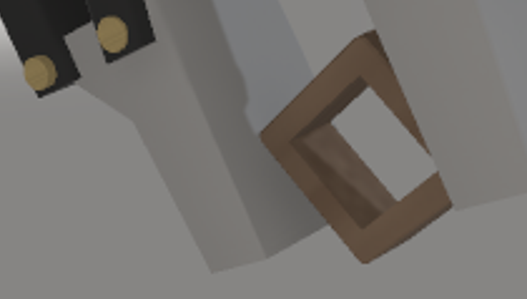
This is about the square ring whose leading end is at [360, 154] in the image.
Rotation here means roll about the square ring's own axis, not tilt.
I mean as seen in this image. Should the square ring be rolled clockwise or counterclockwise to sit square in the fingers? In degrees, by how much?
clockwise, 20 deg

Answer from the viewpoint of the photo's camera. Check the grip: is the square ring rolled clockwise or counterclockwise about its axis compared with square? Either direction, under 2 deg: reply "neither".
counterclockwise
